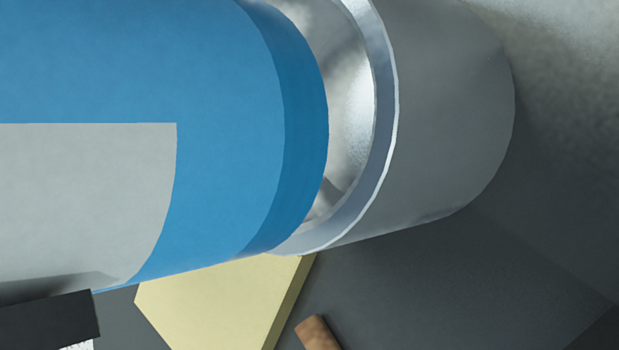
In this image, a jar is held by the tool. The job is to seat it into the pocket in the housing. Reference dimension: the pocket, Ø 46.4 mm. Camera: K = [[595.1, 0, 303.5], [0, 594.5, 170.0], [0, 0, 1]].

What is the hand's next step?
Shift the jar 4 mm up in the image and 2 mm farther from the camera. Then slide it straight in.
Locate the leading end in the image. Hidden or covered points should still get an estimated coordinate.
[238, 128]
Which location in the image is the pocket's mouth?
[268, 106]
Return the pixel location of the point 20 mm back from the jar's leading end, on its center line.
[139, 129]
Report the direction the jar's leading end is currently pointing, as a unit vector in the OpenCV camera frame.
[0.66, -0.06, 0.75]
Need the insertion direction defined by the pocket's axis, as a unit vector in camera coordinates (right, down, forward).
[0.66, -0.07, 0.75]
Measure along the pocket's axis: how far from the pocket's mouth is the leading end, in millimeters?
10 mm
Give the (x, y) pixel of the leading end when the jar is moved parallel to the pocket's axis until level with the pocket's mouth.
[277, 127]
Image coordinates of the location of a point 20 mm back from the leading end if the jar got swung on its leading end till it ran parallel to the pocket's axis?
[140, 130]
